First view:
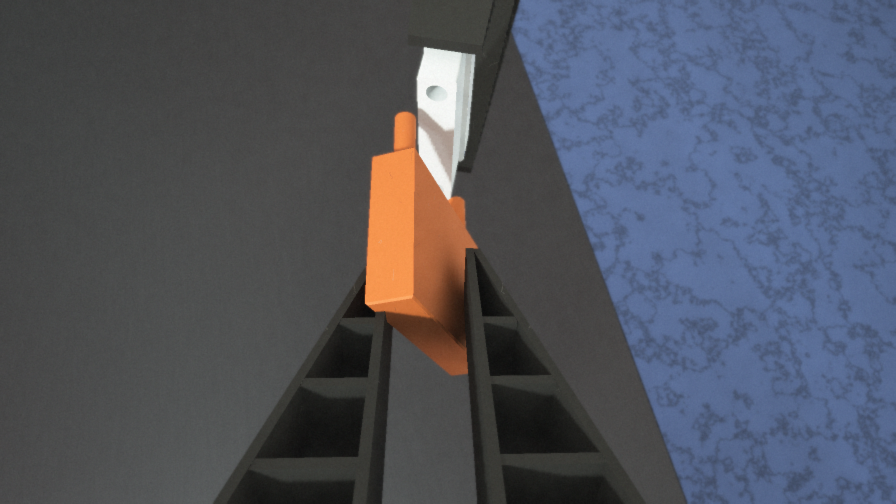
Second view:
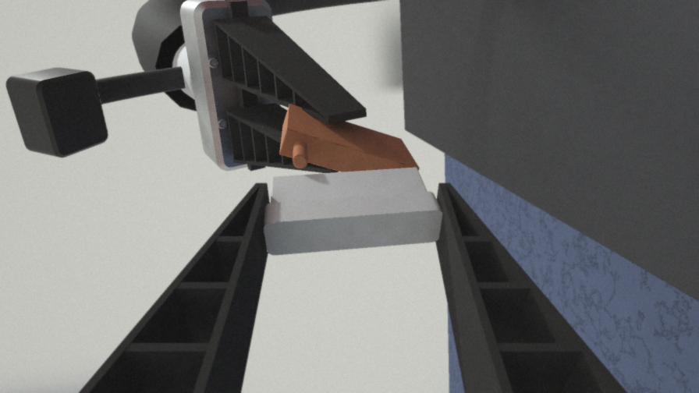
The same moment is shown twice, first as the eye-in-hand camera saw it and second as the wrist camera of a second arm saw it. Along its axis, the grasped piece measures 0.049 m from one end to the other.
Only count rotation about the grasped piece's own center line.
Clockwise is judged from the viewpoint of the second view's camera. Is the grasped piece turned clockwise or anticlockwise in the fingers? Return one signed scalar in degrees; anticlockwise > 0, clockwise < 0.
-21
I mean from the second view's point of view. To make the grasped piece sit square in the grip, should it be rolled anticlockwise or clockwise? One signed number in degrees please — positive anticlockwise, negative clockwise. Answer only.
21
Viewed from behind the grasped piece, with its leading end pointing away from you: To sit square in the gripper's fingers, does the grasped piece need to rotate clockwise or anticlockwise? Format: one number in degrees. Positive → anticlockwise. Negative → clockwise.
-21
